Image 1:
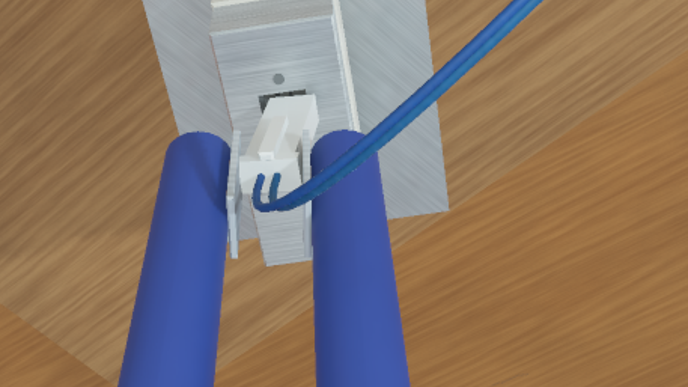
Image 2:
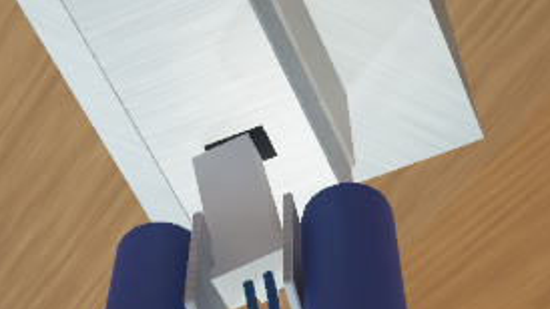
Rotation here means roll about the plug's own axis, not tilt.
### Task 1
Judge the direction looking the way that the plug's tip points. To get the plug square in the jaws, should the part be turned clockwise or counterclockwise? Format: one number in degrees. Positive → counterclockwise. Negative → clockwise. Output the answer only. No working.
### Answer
-8

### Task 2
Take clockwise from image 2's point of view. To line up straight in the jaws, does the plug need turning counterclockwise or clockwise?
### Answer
clockwise

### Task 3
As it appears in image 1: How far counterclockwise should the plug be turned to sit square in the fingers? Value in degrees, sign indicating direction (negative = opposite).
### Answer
-8

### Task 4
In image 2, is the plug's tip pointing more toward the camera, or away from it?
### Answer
away
